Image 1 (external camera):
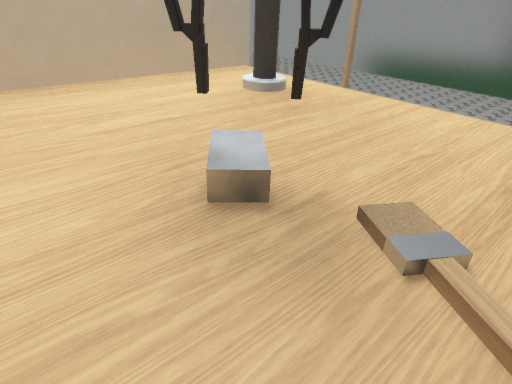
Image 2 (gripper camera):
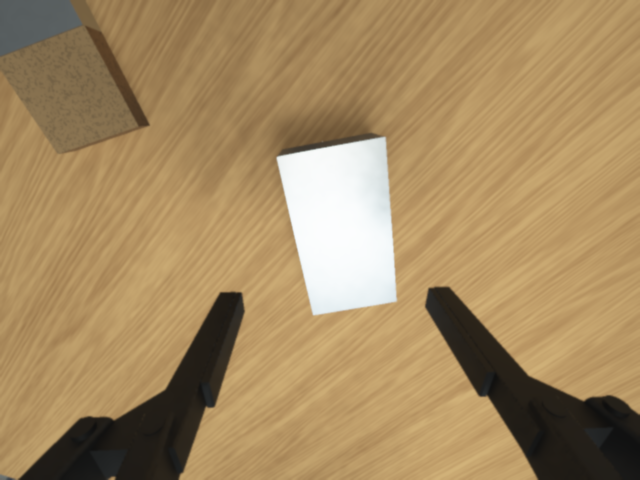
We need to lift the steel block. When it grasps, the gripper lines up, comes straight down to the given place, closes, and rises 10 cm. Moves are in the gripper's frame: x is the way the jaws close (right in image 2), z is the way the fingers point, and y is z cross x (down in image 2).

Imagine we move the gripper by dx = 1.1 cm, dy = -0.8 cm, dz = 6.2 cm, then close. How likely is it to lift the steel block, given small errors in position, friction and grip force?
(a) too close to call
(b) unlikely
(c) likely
a

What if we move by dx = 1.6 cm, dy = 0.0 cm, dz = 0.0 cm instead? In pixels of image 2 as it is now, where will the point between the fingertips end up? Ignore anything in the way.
[375, 298]

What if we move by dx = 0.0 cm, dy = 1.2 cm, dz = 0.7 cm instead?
[333, 310]

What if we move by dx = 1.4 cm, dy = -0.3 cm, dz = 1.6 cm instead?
[363, 272]

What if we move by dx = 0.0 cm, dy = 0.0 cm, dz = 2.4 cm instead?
[331, 268]

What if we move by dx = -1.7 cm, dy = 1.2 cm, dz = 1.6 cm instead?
[297, 300]

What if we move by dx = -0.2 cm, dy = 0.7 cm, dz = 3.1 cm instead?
[326, 274]

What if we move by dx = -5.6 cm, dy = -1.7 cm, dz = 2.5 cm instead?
[210, 238]
